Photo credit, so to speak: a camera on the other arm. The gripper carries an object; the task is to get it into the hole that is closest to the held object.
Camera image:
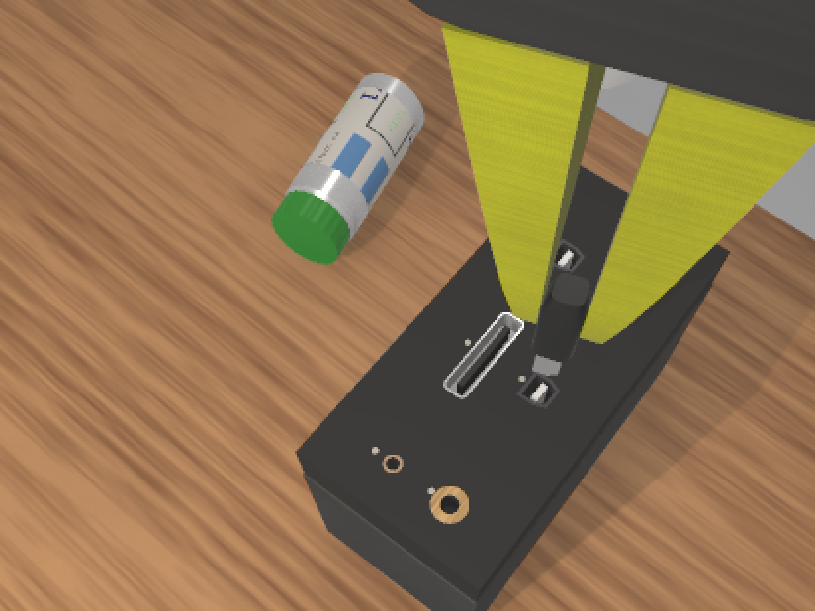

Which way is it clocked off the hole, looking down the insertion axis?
Counterclockwise

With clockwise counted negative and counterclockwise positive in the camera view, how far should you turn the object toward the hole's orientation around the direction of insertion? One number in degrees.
-18°
